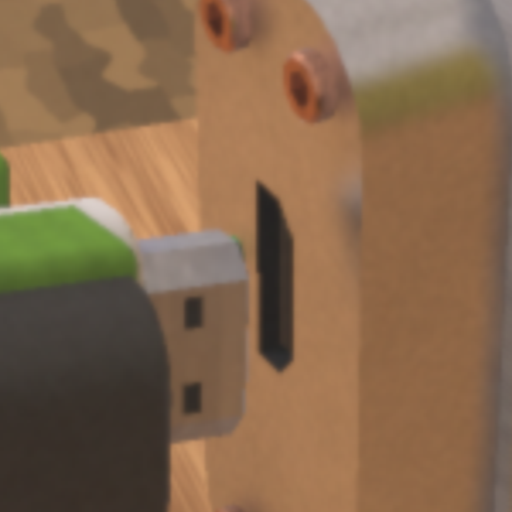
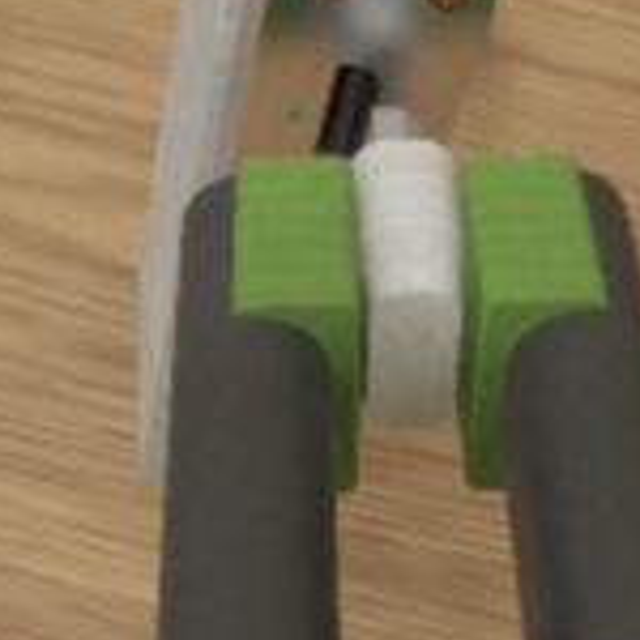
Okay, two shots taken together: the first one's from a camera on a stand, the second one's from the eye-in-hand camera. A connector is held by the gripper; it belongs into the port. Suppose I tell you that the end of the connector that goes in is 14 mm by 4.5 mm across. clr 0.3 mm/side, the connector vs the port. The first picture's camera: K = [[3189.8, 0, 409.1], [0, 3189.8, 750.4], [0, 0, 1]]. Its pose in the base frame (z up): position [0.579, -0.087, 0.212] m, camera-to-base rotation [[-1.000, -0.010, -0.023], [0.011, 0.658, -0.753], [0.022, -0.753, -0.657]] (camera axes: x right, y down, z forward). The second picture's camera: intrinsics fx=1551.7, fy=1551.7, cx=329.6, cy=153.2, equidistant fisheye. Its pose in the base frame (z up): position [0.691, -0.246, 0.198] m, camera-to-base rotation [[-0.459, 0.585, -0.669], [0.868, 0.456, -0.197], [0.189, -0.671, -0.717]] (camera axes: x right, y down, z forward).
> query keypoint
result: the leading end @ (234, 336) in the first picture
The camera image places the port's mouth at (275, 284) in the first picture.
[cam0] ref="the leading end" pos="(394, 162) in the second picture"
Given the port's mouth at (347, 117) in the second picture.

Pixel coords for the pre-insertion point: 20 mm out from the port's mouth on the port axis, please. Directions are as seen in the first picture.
(20, 366)
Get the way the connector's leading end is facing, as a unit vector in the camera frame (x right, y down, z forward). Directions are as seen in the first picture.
[0.87, -0.19, 0.46]
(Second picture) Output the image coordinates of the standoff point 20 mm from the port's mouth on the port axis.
(364, 273)
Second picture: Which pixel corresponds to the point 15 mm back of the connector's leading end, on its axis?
(404, 266)
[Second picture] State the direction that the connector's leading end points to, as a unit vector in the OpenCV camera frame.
[-0.03, -0.63, 0.78]
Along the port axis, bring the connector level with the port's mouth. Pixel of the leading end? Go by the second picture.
(389, 120)
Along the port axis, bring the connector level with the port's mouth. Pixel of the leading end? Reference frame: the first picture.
(306, 312)
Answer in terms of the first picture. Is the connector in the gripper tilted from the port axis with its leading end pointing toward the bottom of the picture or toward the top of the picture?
down
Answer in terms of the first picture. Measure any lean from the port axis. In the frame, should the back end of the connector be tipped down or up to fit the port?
down
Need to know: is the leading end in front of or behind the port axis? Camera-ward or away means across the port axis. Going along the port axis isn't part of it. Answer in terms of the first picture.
in front
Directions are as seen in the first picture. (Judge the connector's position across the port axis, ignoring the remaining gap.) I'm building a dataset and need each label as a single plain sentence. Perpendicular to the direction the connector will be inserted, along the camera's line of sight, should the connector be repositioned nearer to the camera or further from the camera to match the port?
It should be repositioned further from the camera.
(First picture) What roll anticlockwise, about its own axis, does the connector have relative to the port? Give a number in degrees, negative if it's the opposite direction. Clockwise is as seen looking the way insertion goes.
10.6
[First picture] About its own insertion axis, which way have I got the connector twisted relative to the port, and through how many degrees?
Counterclockwise, through 10.6 degrees.
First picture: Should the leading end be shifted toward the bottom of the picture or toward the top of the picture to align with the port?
up
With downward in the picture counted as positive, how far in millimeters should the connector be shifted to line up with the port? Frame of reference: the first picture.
-2.6 mm
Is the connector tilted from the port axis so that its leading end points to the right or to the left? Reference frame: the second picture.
right
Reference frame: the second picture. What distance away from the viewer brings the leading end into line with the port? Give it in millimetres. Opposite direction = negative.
-1.2
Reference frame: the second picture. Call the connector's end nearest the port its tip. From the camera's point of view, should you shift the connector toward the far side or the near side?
The near side
